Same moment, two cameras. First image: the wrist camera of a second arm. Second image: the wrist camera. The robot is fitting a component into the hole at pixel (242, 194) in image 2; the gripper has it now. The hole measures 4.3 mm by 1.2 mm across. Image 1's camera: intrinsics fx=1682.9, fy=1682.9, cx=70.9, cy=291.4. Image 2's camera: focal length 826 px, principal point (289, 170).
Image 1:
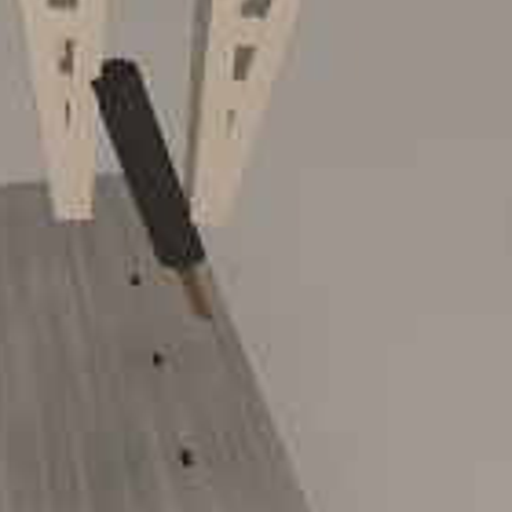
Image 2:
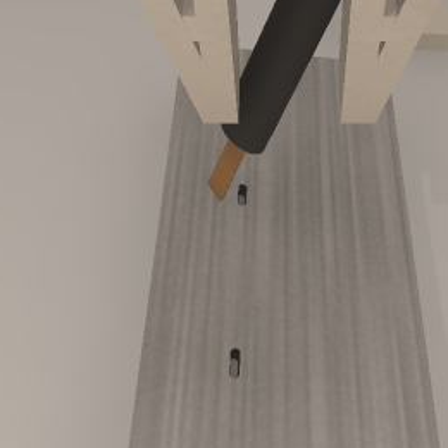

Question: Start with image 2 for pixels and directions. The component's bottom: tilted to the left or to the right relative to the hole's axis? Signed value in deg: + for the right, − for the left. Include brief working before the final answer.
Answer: Bottom at (214, 191)
20 mm back along its center line: (273, 71)
If it were straight, that would be at (227, 78)
The difference has a component of 45.0 px to the right
At about 8.47 px/mm, that's 45.0 / 8.47 = 5.3 mm
Its tail end leans asin(5.3 / 20) = 15° that way, so its bottom points to the left
Final answer: -15
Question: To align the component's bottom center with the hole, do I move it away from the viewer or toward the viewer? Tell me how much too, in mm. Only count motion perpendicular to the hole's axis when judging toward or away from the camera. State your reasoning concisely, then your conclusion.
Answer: Image 2: bottom at (214, 191), hole at (242, 194)
Image 1: bottom at (203, 317), hole at (186, 457)
Let g be the gap along the axis, d the offset away from image 2's camera, and s the offset to the right in image 2
s ≈ -4.0 mm
In image 2 it looks -0.1 mm out along the axis: 0.66 g + 0.75 d + 0.02 s = -0.1
In image 1 it looks 17.8 mm out along the axis: 0.88 g - 0.48 d - 0.03 s = 17.8
Solving: g = 13.6 mm, d = -12.0 mm
Final answer: Away, 12.0 mm
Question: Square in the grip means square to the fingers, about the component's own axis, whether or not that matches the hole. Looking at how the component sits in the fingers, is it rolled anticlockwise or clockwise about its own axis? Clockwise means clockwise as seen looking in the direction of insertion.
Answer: Anticlockwise
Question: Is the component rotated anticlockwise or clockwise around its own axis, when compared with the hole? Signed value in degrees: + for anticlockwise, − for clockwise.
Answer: +29
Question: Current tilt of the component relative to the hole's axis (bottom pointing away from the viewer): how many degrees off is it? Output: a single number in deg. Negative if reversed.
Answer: -10
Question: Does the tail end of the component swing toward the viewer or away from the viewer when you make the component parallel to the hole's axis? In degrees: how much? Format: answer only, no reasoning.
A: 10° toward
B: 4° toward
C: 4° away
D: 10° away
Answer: A
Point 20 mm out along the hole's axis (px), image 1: (178, 311)
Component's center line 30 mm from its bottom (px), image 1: (130, 122)
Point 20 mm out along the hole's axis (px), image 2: (256, 99)
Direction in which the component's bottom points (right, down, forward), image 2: [-0.40, 0.74, 0.54]
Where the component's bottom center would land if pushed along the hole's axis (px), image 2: (208, 253)
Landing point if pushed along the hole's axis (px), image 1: (208, 411)
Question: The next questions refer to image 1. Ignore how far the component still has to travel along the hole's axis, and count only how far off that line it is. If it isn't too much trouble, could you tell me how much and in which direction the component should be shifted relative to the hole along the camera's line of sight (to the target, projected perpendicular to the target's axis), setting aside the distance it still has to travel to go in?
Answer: 12.4 mm toward the camera
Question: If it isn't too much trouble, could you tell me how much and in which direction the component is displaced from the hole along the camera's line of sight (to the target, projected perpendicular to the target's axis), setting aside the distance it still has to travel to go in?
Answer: 12.4 mm away from the camera
